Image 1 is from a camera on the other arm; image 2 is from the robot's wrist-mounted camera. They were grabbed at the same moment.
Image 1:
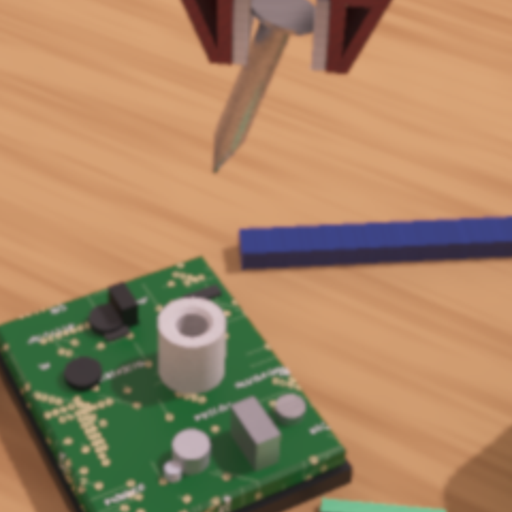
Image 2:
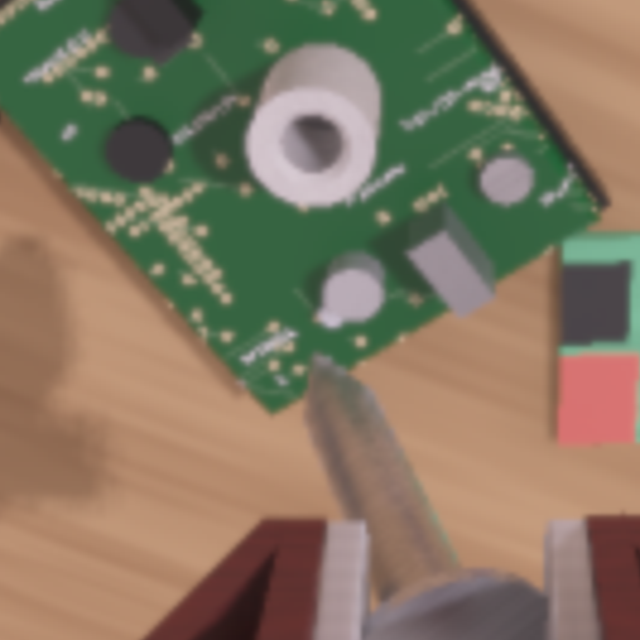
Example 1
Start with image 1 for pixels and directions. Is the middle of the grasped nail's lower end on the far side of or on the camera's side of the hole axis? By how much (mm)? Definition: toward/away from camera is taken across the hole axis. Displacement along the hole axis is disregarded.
Camera's side, 1 mm
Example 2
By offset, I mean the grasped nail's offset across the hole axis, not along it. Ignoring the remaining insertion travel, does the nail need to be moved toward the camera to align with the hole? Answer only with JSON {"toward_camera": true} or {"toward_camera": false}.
{"toward_camera": false}
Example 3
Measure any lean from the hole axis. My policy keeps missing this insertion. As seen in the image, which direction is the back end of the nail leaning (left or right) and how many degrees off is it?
Right, 17 degrees
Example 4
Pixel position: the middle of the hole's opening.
(191, 321)
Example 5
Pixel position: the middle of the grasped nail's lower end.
(214, 172)
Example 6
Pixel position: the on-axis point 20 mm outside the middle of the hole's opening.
(192, 247)
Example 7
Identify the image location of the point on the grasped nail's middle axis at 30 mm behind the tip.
(269, 42)
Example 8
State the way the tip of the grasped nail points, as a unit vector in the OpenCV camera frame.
[-0.31, 0.76, 0.57]
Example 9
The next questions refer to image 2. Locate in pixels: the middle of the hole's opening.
(310, 148)
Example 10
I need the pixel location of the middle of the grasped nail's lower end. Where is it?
(316, 357)
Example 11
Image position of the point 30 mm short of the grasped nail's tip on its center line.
(421, 589)
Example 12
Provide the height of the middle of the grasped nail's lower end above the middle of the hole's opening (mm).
40 mm
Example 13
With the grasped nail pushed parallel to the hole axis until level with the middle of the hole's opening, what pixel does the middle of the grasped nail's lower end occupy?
(348, 155)
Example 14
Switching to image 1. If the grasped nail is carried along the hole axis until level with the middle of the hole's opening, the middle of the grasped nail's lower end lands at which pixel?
(210, 327)
